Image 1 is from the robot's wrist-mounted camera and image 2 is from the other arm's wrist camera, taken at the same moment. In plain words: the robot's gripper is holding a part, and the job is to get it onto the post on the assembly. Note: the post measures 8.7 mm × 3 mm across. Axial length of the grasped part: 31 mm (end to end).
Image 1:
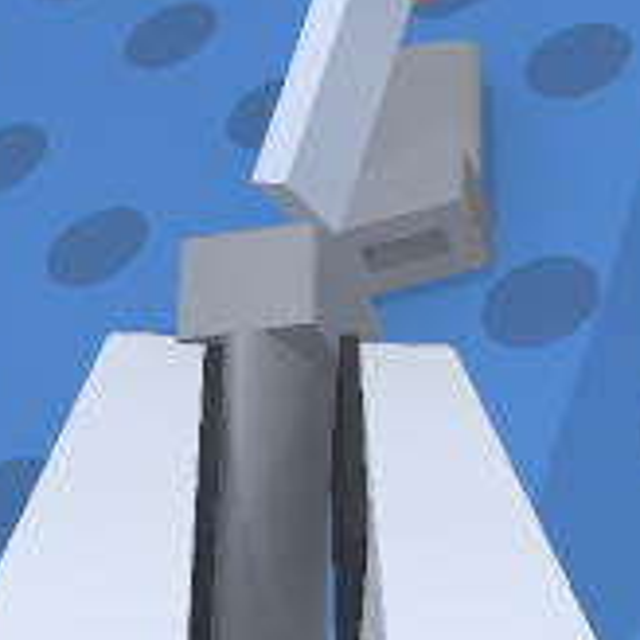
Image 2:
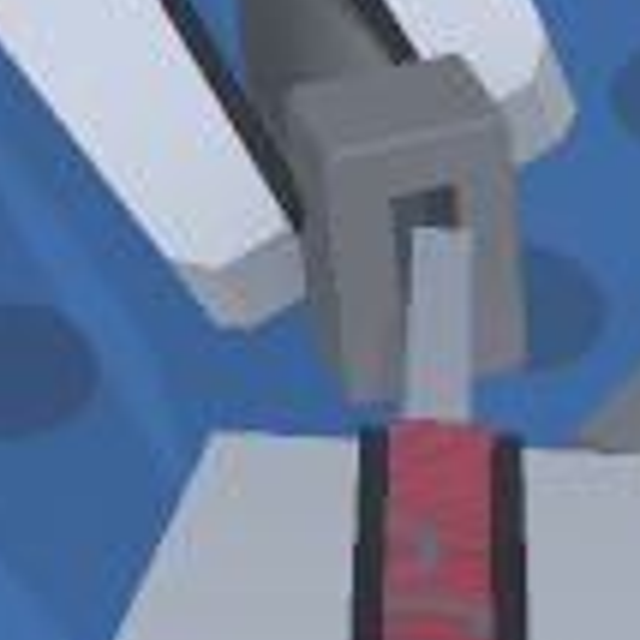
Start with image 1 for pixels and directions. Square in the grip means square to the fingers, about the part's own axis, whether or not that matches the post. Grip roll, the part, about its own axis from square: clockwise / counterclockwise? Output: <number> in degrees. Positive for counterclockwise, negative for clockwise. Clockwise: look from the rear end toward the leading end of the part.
21
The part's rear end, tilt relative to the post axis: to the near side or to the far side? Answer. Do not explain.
Near side
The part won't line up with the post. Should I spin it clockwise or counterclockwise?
Spin it 9° counterclockwise.
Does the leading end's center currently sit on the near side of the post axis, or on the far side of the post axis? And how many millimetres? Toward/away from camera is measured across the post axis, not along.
0 mm
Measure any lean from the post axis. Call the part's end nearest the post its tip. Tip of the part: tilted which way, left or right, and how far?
14° to the left
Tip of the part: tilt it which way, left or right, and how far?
14° to the right
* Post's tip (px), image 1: (295, 208)
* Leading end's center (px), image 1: (283, 277)
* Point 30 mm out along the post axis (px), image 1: (168, 593)
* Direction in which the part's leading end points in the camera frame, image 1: [-0.01, -0.84, 0.54]
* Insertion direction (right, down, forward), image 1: [0.27, -0.87, 0.41]
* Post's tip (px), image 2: (436, 301)
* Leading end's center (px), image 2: (429, 265)
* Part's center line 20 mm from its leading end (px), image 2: (331, 105)
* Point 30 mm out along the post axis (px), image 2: (441, 61)
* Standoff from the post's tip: 5 mm
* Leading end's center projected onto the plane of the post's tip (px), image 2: (428, 312)
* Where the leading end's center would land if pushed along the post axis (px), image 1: (304, 213)
